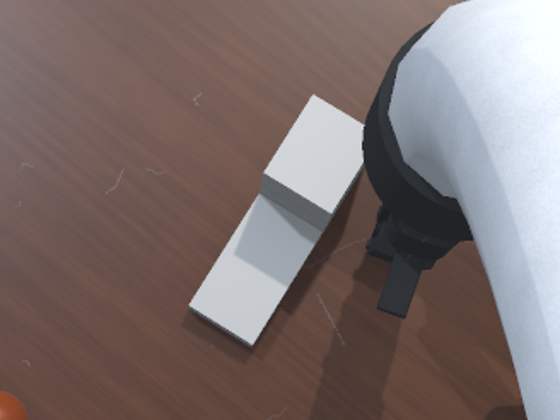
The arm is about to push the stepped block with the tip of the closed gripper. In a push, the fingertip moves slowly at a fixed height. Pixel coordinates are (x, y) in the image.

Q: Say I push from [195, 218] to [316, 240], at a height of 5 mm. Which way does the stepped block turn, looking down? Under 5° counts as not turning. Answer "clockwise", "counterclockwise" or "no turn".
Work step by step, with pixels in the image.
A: In the image, it goes mostly right.
The center of mass is at [301, 193]. Projected to the push's height, it's at [298, 201].
The push's line passes below the center of mass.
Pushing right, below the center of mass, turns it counterclockwise.
Answer: counterclockwise
